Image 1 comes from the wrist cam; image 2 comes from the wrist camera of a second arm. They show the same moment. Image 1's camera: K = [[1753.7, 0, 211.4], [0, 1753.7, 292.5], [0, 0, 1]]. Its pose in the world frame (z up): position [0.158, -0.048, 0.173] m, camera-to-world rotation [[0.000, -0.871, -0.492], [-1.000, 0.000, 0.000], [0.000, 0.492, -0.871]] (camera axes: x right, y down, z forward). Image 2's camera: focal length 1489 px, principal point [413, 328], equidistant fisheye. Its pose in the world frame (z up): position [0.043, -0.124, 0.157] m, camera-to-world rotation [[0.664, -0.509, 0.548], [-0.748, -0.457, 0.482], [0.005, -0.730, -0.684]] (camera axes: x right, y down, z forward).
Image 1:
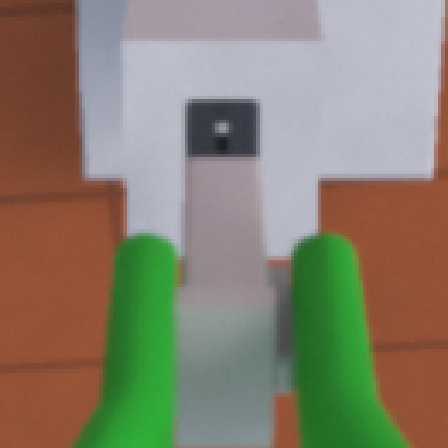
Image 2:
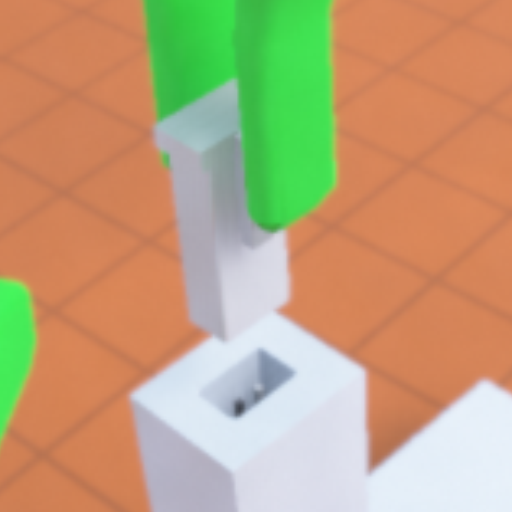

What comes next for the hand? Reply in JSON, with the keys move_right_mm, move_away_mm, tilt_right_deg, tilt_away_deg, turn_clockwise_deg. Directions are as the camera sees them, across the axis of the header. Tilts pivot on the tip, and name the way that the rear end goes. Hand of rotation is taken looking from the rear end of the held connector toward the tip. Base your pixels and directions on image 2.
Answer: {"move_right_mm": 0.0, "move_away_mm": 0.0, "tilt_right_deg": 0, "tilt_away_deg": 0, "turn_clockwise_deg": 0}

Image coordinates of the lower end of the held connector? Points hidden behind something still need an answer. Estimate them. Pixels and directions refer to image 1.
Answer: [222, 209]

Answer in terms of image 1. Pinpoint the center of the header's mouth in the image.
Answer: [222, 152]

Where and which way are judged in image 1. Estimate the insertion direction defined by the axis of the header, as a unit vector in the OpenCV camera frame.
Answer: [0.00, -0.49, 0.87]

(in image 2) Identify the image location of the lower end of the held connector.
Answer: [240, 310]

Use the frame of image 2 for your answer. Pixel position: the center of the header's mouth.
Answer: [247, 382]

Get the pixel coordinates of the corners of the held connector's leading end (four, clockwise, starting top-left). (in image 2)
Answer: [187, 320], [253, 275], [291, 300], [226, 347]

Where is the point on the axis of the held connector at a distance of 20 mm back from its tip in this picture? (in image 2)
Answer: [222, 124]

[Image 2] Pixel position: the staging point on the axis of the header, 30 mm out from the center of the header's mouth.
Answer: [221, 113]

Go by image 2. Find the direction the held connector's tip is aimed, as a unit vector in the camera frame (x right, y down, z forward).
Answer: [0.00, 0.73, 0.68]

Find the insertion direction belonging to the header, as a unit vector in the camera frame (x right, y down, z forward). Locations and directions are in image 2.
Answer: [0.00, 0.73, 0.68]

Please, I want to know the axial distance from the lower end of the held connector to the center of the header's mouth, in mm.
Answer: 9.0 mm

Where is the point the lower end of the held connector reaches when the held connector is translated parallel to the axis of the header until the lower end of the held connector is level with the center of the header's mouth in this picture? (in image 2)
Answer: [247, 382]

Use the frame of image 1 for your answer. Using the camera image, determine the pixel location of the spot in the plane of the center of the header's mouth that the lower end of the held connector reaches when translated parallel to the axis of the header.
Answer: [222, 152]
